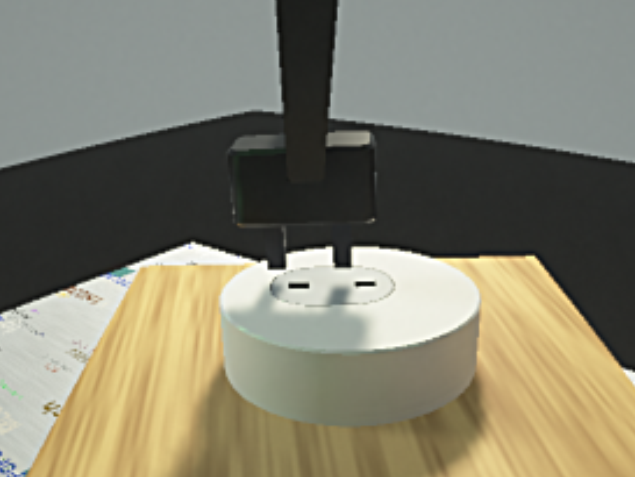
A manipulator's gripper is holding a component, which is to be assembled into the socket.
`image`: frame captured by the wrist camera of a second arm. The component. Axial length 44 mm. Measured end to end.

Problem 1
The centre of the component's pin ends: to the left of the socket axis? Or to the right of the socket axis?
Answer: left
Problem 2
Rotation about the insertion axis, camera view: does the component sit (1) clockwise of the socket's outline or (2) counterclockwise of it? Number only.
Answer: 1
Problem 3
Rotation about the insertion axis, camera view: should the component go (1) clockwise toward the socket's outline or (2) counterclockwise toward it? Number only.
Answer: 2
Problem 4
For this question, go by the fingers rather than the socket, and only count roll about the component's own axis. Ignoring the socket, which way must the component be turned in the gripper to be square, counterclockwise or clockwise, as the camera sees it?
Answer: It must be turned counterclockwise in the gripper.
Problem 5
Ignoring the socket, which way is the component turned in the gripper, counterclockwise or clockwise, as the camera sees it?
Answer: It's turned clockwise in the gripper.
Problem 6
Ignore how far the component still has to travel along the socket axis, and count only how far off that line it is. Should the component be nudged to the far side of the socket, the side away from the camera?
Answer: No
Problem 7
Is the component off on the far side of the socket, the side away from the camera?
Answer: Yes
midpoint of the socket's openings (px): (332, 284)
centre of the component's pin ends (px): (310, 267)
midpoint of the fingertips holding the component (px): (303, 171)
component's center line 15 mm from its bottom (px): (307, 225)
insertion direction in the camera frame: [0.02, 0.94, 0.35]
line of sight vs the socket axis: 67.3°
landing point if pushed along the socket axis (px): (310, 279)
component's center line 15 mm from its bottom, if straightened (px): (309, 224)
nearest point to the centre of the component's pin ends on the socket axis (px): (332, 272)
